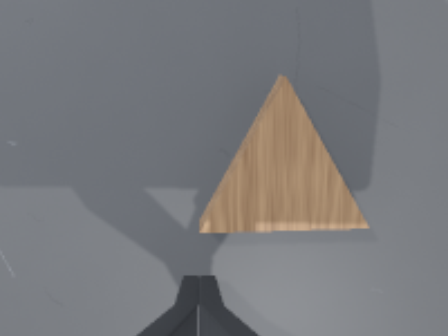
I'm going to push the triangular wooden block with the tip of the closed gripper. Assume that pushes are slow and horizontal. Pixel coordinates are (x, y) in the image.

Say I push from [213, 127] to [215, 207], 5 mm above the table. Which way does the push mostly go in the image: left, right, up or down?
down

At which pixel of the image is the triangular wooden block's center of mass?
[281, 177]

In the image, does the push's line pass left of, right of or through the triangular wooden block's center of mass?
Left of it

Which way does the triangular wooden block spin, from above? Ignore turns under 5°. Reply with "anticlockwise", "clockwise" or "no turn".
anticlockwise
